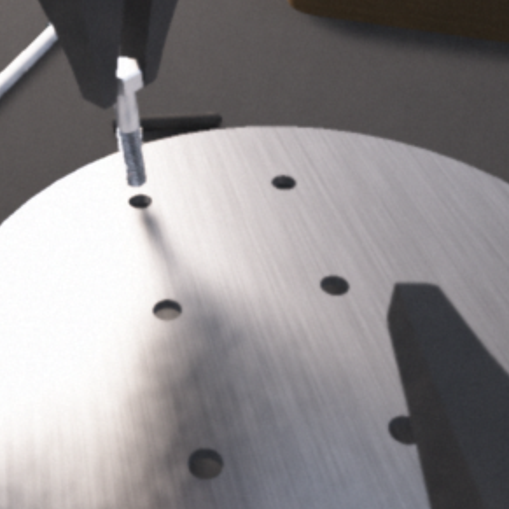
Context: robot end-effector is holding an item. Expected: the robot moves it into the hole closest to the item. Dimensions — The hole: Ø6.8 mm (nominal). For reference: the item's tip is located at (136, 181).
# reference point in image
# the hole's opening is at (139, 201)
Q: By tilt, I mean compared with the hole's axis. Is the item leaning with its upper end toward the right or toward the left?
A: Its upper end is leaning toward the left.

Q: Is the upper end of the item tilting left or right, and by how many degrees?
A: Left, 4 degrees
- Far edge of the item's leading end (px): (135, 174)
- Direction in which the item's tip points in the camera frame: [0.10, 0.84, 0.53]
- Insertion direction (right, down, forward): [0.04, 0.87, 0.49]
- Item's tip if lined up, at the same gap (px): (139, 184)
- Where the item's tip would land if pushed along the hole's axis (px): (137, 198)
